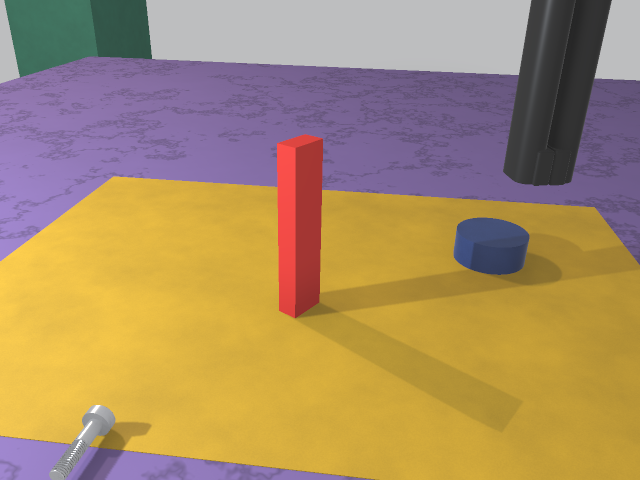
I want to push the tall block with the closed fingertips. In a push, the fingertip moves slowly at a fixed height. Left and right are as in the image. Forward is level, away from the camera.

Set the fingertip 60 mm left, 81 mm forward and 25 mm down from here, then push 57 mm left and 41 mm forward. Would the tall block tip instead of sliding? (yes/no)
yes

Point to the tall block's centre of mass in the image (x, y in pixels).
(299, 229)
